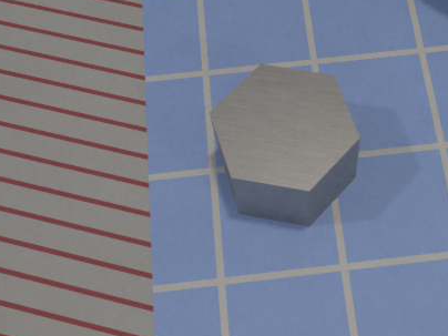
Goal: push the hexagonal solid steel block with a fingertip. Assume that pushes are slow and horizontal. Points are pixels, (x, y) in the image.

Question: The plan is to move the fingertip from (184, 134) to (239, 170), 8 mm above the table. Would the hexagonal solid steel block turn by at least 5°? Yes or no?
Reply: Yes
